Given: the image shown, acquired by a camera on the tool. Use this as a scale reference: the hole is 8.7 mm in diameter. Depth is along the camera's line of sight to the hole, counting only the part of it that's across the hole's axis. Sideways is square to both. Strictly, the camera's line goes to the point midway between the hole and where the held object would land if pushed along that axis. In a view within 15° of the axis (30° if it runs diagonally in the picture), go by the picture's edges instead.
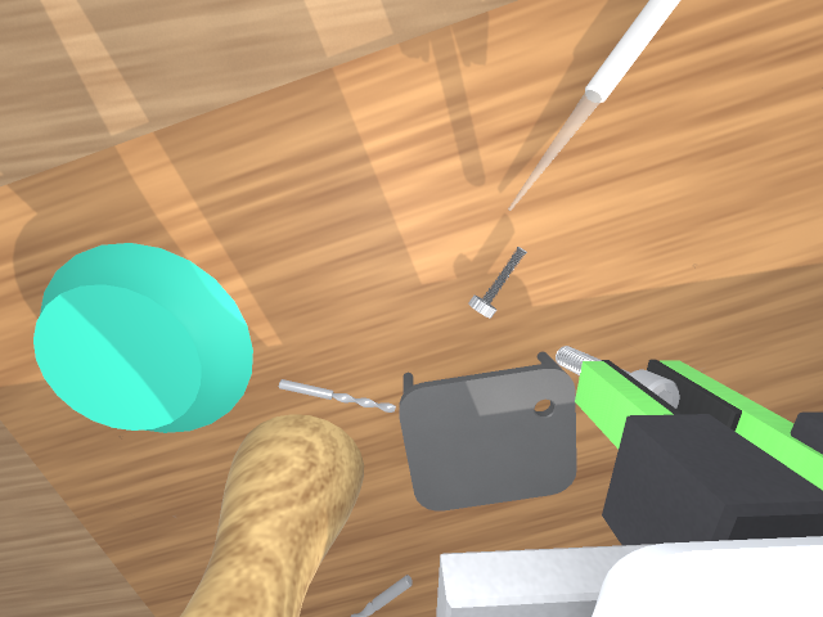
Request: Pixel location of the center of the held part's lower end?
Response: (564, 355)
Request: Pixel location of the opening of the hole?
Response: (544, 408)
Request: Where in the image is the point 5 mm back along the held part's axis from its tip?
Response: (573, 360)
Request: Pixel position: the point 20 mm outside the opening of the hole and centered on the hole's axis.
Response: (566, 438)
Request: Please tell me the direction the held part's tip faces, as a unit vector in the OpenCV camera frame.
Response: [-0.22, -0.18, 0.96]
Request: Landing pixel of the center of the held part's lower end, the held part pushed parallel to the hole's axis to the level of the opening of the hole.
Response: (547, 340)
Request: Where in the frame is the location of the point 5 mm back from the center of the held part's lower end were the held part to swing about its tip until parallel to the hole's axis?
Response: (570, 361)
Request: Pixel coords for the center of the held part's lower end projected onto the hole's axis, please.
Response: (560, 430)
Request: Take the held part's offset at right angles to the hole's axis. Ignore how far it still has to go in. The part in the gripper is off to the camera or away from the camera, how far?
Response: To the camera, 25.9 mm.
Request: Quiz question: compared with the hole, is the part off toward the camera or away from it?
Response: Toward it
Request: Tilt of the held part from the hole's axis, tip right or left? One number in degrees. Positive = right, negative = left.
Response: -13
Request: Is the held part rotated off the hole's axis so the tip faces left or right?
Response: left
